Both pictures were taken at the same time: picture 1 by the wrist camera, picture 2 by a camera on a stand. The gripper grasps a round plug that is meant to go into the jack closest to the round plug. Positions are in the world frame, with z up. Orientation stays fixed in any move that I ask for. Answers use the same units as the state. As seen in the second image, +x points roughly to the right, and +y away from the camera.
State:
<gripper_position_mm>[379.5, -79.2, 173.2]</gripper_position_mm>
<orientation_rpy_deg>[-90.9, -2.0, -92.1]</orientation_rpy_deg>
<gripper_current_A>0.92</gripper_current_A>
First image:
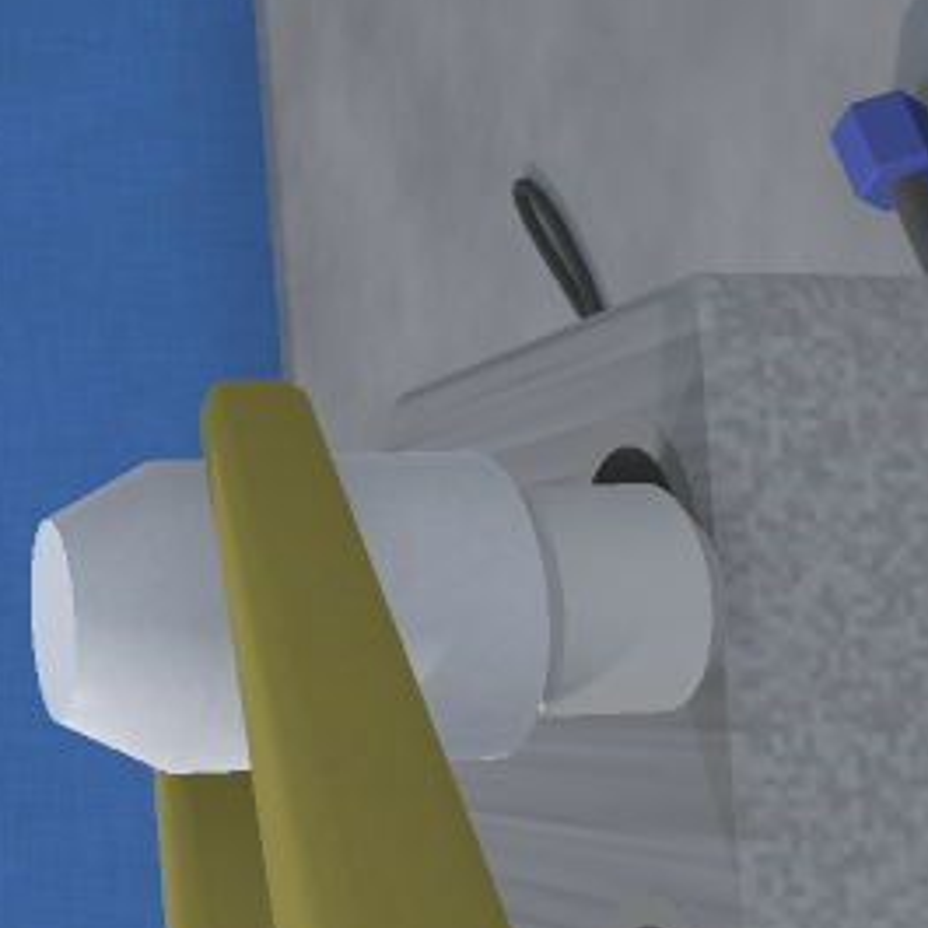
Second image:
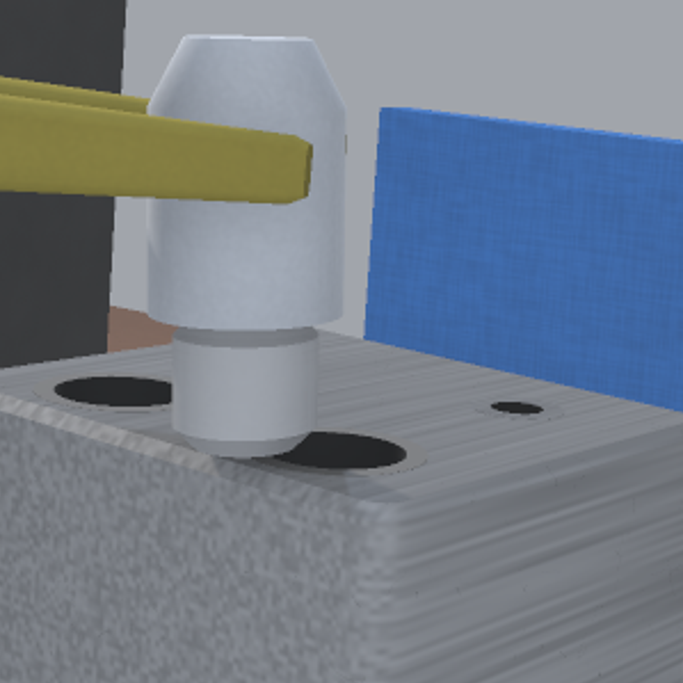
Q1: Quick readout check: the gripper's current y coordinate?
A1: -79.2 mm
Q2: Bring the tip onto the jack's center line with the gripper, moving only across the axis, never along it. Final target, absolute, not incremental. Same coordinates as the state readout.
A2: [388.2, -72.6, 173.2]
